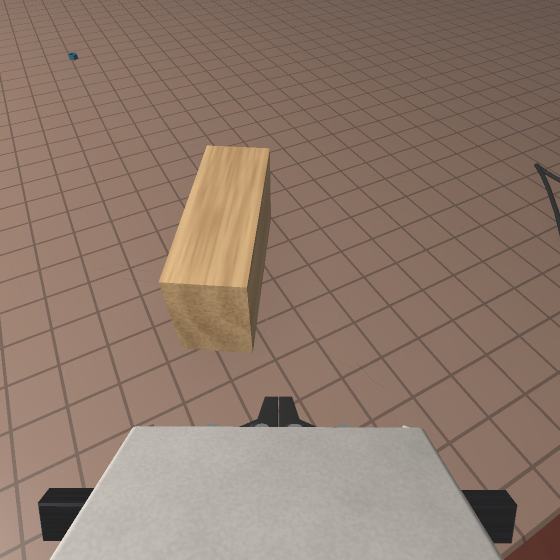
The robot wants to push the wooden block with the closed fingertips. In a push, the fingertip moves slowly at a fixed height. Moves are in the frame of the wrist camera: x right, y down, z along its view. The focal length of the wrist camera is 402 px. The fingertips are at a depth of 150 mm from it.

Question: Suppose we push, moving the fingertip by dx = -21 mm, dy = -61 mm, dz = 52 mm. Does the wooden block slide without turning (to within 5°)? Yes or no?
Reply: Yes

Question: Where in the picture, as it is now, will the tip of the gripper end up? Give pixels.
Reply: (236, 254)

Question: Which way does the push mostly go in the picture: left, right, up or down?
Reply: up

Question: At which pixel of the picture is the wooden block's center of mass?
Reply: (228, 242)

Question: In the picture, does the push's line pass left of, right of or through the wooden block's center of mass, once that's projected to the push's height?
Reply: Through it

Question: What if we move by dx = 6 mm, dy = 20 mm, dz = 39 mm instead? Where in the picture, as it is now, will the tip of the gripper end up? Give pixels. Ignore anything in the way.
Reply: (290, 425)

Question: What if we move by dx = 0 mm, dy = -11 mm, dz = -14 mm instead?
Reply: (278, 387)

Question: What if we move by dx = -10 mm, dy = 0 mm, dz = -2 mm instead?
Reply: (251, 410)

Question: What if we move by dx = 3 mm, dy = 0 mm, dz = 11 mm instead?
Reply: (287, 400)

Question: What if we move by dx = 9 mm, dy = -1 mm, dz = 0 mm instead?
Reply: (302, 406)

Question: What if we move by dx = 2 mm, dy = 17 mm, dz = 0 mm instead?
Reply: (283, 453)
